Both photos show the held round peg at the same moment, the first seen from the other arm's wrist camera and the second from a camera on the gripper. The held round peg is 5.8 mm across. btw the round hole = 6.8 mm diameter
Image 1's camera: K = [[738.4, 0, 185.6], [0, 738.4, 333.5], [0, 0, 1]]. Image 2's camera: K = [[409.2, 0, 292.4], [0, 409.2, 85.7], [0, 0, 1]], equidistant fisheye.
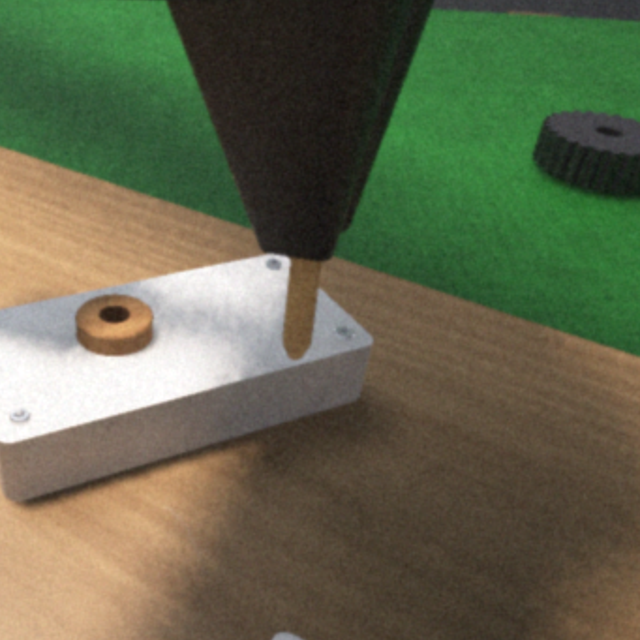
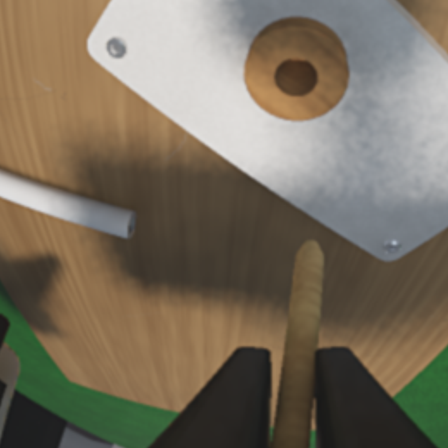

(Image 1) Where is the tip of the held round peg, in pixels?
(295, 355)
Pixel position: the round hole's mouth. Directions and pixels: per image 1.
(114, 314)
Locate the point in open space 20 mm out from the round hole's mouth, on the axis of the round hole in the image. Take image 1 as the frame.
(112, 231)
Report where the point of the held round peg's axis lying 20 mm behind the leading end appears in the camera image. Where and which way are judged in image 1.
(304, 272)
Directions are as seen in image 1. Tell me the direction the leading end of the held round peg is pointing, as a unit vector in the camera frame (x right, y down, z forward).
[0.00, 0.78, 0.62]
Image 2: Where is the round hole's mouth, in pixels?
(296, 77)
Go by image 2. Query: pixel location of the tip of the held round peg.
(310, 244)
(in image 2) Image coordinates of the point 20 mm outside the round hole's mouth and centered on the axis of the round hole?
(288, 158)
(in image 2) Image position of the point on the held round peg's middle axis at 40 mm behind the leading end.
(292, 428)
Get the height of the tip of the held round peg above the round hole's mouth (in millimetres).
0 mm
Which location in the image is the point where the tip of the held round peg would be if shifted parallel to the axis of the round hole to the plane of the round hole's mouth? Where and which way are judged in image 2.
(310, 243)
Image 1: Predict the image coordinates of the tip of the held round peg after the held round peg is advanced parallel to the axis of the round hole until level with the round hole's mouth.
(294, 356)
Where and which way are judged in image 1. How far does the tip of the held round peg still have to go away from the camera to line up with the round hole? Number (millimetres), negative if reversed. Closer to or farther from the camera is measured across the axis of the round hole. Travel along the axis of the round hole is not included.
11
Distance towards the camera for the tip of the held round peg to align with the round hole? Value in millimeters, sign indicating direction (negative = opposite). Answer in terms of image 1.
-11
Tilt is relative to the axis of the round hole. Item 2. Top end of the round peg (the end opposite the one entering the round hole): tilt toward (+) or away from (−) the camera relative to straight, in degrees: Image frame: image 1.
2°
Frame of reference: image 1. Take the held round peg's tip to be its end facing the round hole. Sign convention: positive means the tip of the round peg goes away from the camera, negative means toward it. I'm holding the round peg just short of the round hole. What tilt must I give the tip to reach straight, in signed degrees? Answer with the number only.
-2
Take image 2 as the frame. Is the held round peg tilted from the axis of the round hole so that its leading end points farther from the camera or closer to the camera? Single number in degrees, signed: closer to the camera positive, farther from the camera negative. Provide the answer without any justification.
-1
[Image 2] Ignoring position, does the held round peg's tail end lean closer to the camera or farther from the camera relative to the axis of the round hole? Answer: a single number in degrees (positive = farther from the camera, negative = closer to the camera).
-1
